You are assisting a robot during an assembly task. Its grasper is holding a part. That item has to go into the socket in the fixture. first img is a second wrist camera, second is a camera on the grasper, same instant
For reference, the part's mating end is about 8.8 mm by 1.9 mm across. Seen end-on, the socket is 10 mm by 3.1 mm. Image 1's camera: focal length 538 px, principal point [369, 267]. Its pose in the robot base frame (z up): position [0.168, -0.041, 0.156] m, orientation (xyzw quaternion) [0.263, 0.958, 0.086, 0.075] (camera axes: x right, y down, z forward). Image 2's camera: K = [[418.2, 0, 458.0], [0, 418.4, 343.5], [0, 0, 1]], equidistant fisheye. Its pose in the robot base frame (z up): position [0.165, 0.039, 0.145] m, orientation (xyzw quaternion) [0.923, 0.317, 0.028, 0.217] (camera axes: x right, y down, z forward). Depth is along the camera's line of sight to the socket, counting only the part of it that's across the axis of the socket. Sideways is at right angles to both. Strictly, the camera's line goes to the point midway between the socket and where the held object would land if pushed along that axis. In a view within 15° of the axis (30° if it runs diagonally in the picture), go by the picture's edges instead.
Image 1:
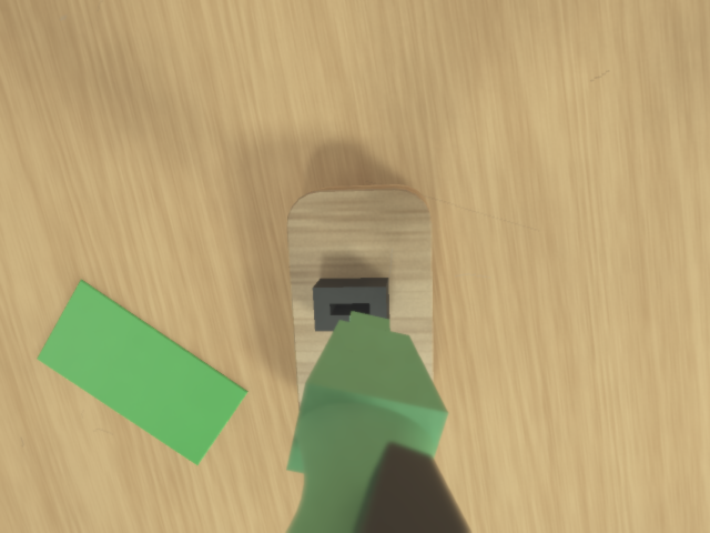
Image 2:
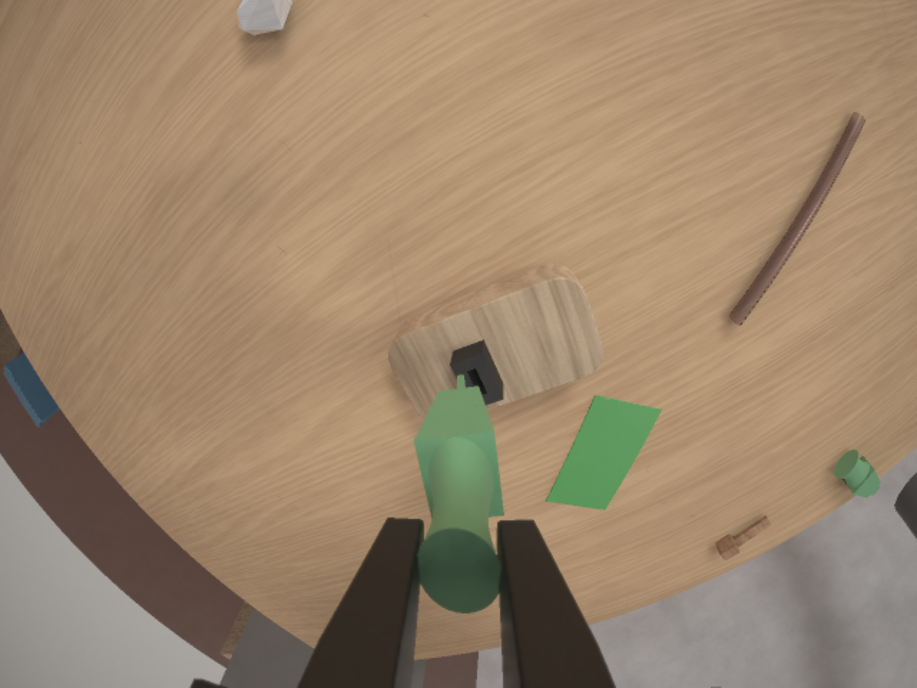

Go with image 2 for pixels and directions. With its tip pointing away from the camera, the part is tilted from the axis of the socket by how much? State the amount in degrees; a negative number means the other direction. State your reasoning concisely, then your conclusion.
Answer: If it were straight, the part would be seen about 31° from end-on
It's seen about 24° from end-on
Its tail end leans 31 - 24 = 7° nearer to the camera, so its tip points further from the camera
Answer: 7

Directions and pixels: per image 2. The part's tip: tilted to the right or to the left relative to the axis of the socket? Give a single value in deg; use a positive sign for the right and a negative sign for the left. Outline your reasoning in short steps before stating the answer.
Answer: Tip at [462, 388]
50 mm back along its center line: [461, 498]
If it were straight, that would be at [442, 519]
The difference has a component of 15.9 px to the right
At about 5.31 px/mm, that's 15.9 / 5.31 = 3.0 mm
Its tail end leans asin(3.0 / 50) = 3° that way, so its tip points to the left
Answer: -3

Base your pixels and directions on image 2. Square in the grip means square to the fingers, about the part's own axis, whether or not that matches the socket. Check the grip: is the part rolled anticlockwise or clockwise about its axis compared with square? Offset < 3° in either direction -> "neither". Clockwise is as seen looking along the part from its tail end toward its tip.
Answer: Anticlockwise

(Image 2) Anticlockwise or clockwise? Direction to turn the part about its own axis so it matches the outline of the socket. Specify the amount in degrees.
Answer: 15° anticlockwise

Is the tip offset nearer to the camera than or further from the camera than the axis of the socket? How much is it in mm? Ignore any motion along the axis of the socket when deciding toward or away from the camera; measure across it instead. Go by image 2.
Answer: 4.8 mm nearer
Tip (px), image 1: [369, 318]
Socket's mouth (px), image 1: [349, 309]
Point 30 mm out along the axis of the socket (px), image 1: [329, 352]
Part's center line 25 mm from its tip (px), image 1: [367, 374]
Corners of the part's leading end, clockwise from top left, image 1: [352, 311], [388, 319], [386, 326], [350, 318]
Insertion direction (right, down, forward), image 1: [0.10, -0.20, 0.97]
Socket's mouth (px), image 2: [477, 382]
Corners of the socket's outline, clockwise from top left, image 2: [466, 371], [475, 368], [487, 393], [478, 396]
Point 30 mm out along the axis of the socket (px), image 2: [471, 440]
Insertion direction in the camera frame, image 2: [0.09, -0.42, 0.90]
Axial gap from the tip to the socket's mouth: 12.4 mm
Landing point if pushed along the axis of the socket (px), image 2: [465, 368]
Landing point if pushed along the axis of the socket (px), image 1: [374, 303]
